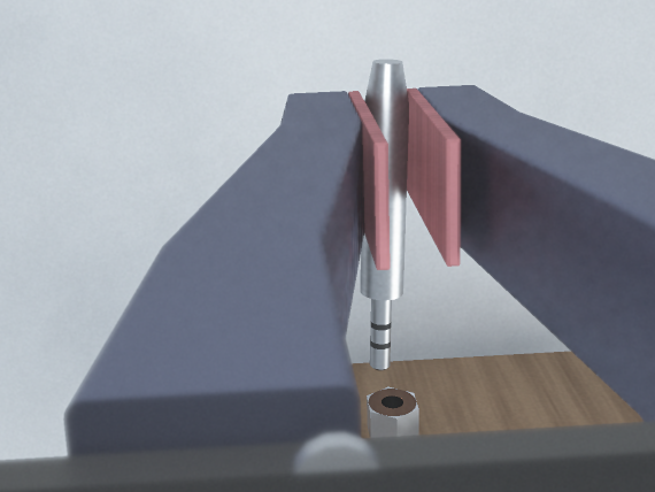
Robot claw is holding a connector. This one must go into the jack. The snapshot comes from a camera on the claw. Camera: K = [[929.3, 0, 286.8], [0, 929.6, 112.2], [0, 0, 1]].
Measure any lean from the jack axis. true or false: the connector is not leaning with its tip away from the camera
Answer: true

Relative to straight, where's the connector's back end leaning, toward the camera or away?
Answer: It's leaning away from the camera.

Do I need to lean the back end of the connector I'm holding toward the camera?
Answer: Yes.

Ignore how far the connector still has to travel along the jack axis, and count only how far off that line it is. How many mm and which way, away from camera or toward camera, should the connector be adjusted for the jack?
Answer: 4.1 mm away from the camera.

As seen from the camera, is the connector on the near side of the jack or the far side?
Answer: near

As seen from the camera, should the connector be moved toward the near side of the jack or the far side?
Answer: far

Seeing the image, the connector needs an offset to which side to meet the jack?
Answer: The right

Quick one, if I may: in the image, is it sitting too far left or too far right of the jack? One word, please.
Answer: left

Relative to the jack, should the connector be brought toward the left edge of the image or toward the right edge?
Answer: It should be brought toward the right edge.

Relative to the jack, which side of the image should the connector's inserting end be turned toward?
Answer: Right
